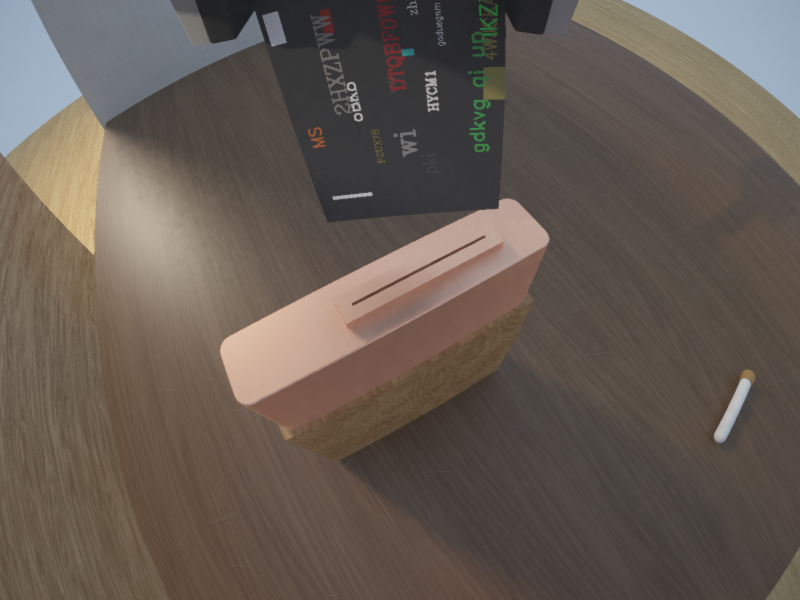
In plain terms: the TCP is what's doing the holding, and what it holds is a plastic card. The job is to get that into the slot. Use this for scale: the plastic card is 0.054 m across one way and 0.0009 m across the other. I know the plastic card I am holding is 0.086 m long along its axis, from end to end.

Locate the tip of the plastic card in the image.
(411, 214)
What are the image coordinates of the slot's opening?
(422, 268)
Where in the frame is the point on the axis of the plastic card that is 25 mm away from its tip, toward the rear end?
(401, 146)
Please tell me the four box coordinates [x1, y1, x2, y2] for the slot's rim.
[354, 236, 483, 304]
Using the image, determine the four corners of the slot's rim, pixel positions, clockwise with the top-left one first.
(354, 301), (481, 236), (483, 238), (355, 304)
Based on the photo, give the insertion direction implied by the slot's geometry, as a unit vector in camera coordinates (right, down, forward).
[0.06, 0.50, 0.87]
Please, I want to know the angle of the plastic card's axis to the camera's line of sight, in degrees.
47
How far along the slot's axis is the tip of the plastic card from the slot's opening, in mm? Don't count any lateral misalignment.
21.0 mm
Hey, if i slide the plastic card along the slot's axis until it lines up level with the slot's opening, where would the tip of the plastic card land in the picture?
(413, 253)
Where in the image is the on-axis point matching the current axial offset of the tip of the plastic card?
(421, 230)
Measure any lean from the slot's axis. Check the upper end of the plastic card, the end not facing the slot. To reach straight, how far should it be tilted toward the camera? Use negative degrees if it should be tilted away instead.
6°
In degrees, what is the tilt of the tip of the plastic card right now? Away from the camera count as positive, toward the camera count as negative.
-6°
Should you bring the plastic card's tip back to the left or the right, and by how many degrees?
The left, 4°
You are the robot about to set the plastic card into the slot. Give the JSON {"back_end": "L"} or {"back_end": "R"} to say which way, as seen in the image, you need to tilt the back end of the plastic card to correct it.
{"back_end": "R"}
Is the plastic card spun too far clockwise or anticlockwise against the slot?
clockwise
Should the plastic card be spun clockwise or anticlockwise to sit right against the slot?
anticlockwise
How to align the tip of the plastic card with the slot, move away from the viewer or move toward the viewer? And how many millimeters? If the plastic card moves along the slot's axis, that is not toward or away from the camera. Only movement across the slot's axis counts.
6.7 mm toward
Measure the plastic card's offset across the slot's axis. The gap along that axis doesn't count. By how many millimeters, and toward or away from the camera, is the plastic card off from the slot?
6.7 mm away from the camera.
